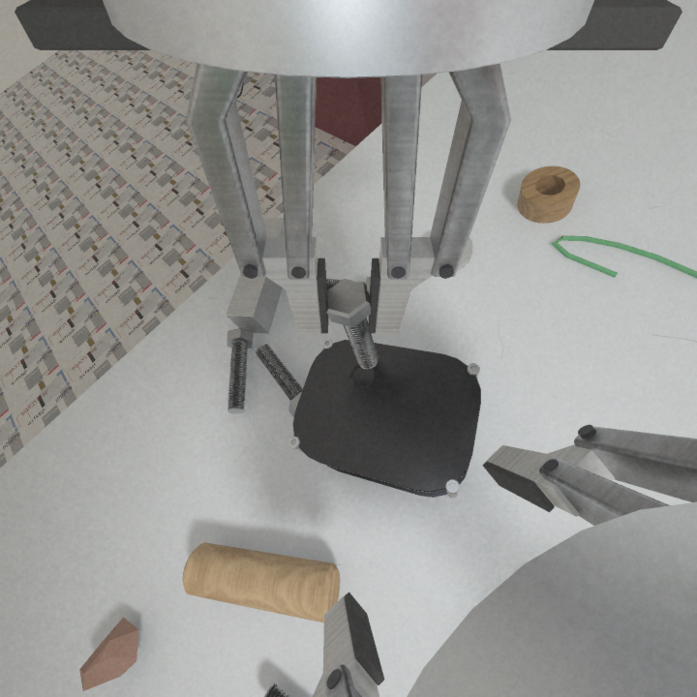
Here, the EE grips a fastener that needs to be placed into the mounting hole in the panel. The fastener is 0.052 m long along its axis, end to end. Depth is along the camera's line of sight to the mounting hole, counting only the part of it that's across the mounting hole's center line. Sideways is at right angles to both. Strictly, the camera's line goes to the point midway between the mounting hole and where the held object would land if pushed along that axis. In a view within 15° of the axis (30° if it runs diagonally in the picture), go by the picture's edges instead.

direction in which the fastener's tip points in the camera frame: [0.20, 0.47, 0.86]
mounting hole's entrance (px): (362, 375)
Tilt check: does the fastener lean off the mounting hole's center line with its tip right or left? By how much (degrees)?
left, 4 deg
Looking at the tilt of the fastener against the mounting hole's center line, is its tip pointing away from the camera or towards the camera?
towards
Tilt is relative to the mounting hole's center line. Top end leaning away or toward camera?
away
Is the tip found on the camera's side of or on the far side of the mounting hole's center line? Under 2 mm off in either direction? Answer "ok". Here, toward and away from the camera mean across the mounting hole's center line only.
far side
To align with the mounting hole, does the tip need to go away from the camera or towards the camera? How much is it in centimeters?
towards, 0.31 cm
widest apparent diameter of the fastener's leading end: 20 px
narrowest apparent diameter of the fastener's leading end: 18 px
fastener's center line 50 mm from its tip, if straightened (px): (341, 306)
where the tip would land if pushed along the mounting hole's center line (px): (370, 364)
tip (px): (368, 360)
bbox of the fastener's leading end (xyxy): [358, 351, 378, 369]
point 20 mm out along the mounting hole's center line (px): (352, 359)
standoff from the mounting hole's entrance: 0.50 cm
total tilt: 4 deg
